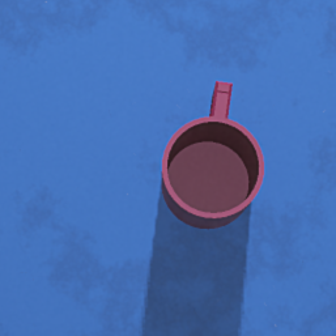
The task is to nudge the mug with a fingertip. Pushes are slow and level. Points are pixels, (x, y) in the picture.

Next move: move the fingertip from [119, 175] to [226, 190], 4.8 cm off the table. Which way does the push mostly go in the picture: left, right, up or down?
right

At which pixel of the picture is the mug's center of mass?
[210, 167]

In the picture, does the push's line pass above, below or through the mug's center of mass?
Below it

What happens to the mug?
It slides, and turns counterclockwise by about 35° (seen from above).
